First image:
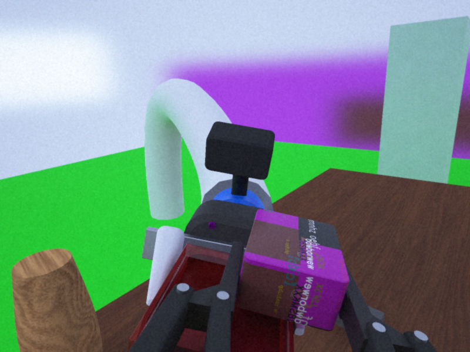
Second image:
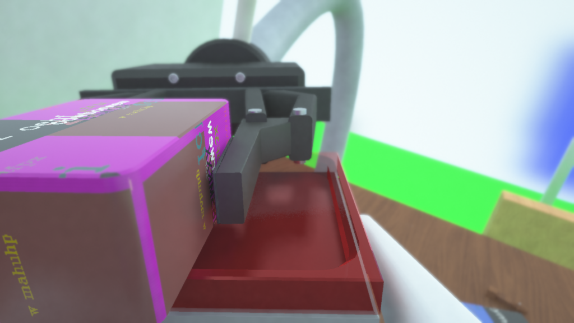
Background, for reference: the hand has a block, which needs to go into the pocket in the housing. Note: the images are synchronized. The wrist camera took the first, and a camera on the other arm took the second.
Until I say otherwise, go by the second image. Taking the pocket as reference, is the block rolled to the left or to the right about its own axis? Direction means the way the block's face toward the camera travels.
left
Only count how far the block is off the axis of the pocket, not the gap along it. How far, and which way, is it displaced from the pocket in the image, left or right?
32 mm left
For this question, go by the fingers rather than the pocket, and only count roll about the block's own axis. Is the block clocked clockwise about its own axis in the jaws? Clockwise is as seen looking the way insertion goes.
yes
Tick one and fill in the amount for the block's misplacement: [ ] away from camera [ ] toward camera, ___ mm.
Toward camera, 9 mm
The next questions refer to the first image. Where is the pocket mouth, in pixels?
(227, 295)
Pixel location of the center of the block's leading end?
(284, 281)
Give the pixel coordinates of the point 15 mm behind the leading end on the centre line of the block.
(291, 256)
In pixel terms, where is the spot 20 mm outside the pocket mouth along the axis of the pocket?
(234, 257)
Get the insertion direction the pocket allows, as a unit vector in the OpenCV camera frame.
[-0.17, 0.94, 0.31]
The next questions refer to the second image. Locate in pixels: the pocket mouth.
(245, 191)
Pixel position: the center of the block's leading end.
(117, 229)
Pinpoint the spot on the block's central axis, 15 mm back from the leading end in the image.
(103, 168)
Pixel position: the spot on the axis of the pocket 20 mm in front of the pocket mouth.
(241, 123)
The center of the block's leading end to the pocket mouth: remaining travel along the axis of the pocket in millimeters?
0 mm
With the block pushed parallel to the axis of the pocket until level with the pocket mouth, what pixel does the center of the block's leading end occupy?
(117, 229)
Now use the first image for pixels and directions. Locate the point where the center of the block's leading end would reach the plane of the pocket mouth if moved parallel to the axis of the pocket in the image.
(284, 282)
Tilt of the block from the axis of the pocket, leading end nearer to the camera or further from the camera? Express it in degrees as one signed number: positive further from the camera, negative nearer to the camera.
0
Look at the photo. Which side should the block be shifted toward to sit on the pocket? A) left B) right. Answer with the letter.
A
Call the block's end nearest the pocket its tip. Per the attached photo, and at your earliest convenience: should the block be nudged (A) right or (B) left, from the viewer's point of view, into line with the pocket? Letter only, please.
B
